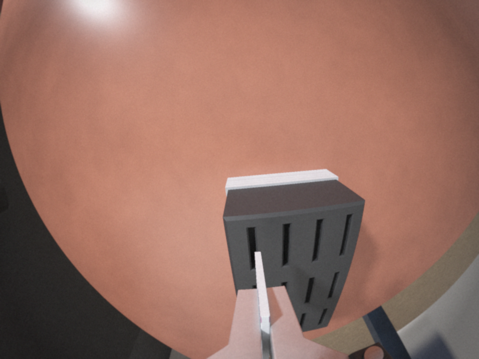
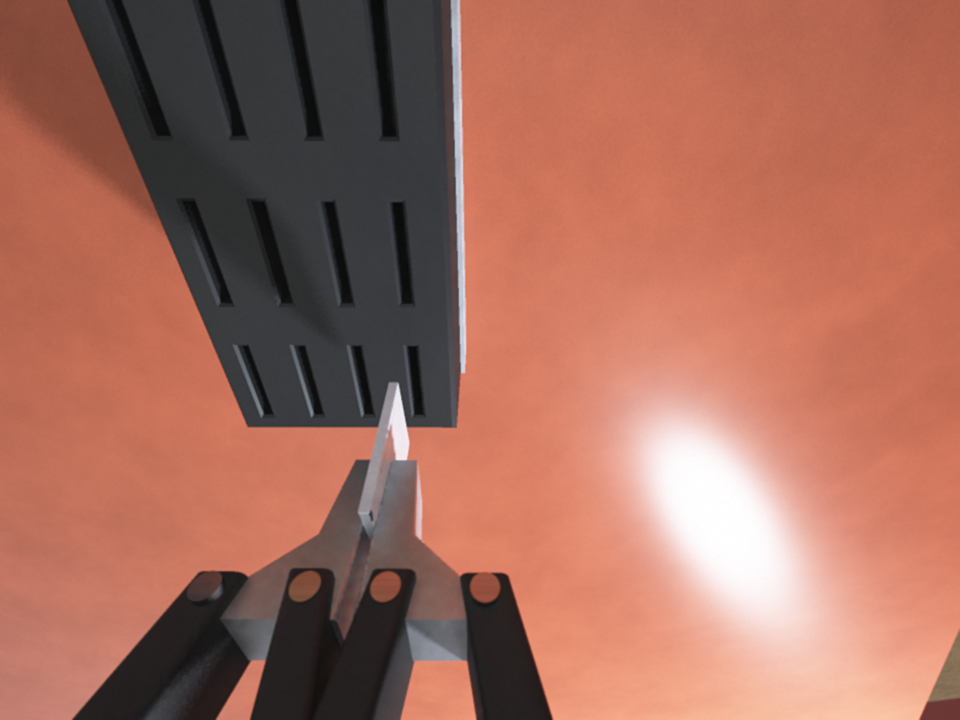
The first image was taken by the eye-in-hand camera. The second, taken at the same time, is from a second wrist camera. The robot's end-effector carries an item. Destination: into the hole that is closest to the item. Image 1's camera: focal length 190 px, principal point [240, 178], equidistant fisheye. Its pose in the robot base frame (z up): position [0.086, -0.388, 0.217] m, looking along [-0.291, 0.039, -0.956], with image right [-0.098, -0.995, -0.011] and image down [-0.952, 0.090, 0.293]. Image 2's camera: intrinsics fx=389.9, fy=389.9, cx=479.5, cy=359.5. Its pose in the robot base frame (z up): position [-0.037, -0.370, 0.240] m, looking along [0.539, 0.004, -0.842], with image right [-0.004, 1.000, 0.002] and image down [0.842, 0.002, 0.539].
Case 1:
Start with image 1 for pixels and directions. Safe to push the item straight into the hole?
No. Swing the item's tail end 9.9° away from the camera, pivoting on its leading end. Shift the item 1.5 mm left and 1.5 mm toward the camera. Then push it straight in.
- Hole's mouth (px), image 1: [253, 251]
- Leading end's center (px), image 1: [259, 277]
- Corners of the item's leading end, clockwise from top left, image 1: [254, 251], [260, 251], [262, 298], [257, 298]
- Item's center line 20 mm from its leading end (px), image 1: [262, 313]
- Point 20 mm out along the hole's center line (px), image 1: [255, 283]
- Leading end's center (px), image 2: [400, 414]
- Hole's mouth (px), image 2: [415, 383]
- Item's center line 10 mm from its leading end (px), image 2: [393, 447]
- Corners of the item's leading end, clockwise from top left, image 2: [389, 381], [398, 381], [409, 442], [401, 442]
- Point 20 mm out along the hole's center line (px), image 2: [403, 431]
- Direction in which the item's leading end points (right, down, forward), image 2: [0.00, -0.68, 0.74]
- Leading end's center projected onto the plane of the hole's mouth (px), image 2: [409, 379]
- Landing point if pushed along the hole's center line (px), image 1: [256, 253]
